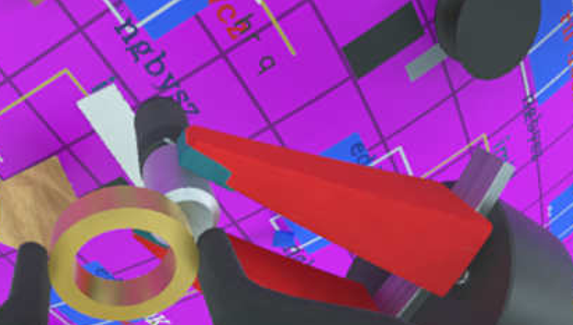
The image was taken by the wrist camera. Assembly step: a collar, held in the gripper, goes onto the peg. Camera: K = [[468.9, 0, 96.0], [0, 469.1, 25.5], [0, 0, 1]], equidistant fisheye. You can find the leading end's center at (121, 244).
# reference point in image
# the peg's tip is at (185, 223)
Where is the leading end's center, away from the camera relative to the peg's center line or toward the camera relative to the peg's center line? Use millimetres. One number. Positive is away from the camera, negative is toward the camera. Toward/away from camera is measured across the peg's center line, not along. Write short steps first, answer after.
Leading end at (121, 244), peg at (185, 223)
Gap along the axis ≈ 2.6 mm
Pushed straight on, it lands at (121, 238)
Its miss has a component of 5.7 px away from the camera
Scale that way ≈ 3.45 px/mm
Offset = 5.7 / 3.45 = 1.7 mm
=> 1.7
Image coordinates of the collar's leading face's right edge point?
(190, 232)
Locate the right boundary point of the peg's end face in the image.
(213, 219)
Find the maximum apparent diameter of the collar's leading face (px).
140
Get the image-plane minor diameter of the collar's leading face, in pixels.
108
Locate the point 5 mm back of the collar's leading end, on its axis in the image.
(122, 257)
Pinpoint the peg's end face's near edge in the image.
(183, 200)
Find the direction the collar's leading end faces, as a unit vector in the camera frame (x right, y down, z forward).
[-0.03, -0.17, 0.99]
